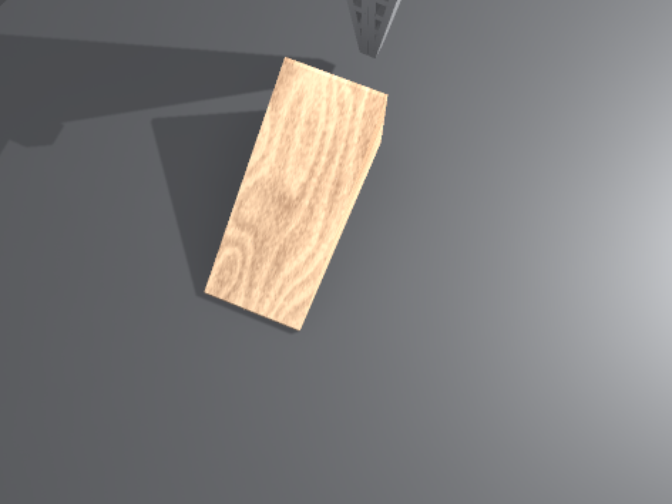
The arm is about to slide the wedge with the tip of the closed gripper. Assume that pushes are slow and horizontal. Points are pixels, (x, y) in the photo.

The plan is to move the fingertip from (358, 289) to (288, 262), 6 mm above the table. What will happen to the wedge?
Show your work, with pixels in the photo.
In the photo, it goes mostly left.
The center of mass is at (306, 176). Projected to the push's height, it's at (306, 183).
The push's line passes below the center of mass.
Pushing left, below the center of mass, turns it clockwise.
Answer: It slides, and turns clockwise by about 20° (seen from above).
